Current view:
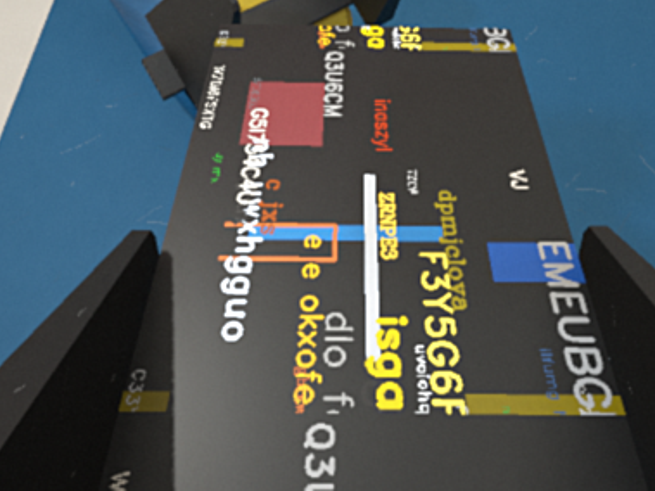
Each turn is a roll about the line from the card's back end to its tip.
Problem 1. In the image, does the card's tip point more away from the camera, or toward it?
Away

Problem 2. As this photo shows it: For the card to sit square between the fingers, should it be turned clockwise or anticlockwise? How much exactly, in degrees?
Anticlockwise, 1°

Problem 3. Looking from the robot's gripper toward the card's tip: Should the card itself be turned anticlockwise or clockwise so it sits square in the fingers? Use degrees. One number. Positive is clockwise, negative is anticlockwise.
-1
